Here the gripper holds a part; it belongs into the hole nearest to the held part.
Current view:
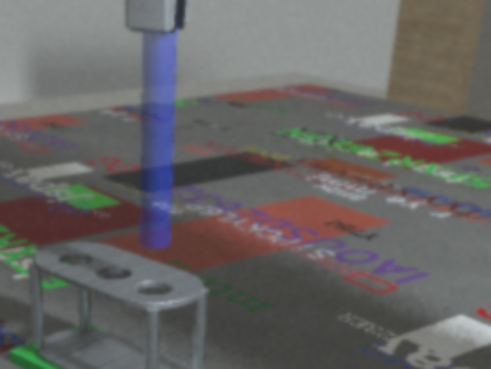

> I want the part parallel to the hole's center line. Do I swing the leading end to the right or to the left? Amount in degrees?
0°

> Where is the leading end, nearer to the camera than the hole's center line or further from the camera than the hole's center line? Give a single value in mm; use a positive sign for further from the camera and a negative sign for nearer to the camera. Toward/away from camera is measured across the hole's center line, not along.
0

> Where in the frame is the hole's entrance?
(153, 287)

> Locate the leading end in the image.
(154, 244)

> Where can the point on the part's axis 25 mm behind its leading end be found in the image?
(156, 174)

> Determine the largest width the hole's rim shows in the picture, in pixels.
36

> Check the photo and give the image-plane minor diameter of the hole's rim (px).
13

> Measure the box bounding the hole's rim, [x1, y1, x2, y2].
[135, 281, 172, 294]

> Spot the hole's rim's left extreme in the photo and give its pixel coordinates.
(135, 287)

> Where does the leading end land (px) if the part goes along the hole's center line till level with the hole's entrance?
(153, 287)

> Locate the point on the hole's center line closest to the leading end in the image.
(154, 244)
